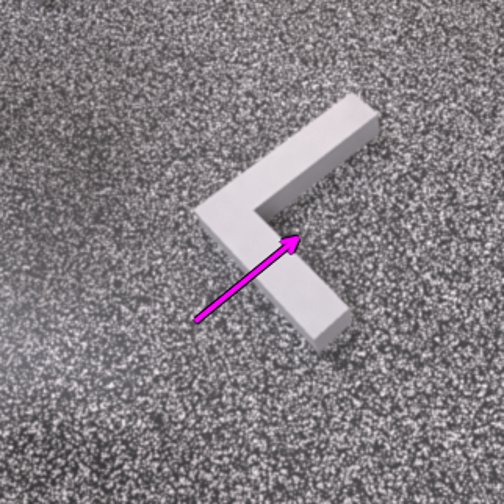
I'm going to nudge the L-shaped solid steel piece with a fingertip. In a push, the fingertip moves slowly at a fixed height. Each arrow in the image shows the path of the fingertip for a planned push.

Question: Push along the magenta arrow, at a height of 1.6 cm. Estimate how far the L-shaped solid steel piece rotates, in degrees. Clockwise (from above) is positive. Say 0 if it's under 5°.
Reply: -15
